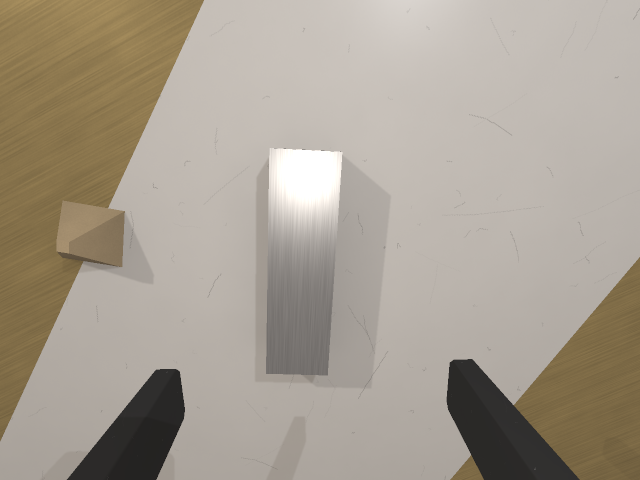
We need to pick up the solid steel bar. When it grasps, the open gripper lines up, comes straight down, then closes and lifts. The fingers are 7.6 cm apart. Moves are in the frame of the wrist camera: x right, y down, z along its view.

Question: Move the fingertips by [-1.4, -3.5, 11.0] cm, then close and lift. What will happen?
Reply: It's held firmly, and lifts cleanly.

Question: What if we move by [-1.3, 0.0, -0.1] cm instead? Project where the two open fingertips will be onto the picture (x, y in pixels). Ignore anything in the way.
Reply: [134, 392] and [401, 383]
